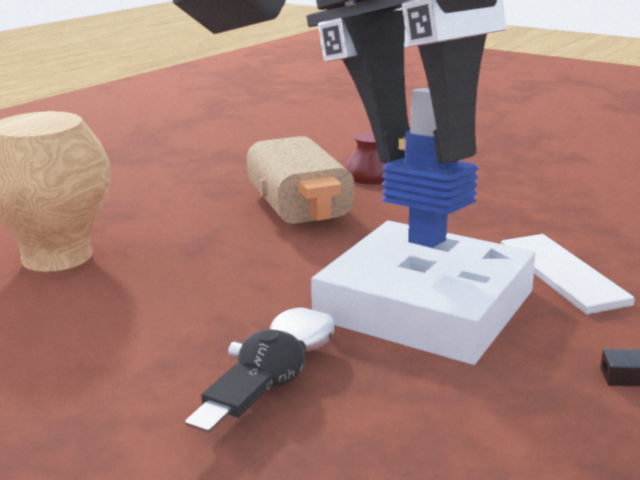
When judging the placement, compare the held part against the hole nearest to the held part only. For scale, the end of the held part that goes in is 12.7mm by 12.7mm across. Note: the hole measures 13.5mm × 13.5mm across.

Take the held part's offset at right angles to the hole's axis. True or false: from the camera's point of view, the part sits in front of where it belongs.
True
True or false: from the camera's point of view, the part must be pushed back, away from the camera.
True
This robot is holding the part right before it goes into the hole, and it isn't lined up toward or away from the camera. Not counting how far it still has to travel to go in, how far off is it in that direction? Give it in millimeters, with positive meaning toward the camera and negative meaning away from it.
+2 mm
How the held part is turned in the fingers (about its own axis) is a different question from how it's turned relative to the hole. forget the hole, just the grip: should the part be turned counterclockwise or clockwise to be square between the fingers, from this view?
clockwise
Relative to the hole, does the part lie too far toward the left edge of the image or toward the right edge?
It lies too far toward the right edge.
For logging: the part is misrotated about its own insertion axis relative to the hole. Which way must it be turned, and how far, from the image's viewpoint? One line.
counterclockwise 6 degrees
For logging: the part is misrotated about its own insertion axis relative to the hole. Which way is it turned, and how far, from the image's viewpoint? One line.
clockwise 6 degrees
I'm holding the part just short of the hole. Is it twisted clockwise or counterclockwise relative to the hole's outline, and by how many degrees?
Clockwise, 6 degrees.
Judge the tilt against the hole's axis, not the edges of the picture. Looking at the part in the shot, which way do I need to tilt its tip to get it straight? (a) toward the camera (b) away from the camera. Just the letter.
b
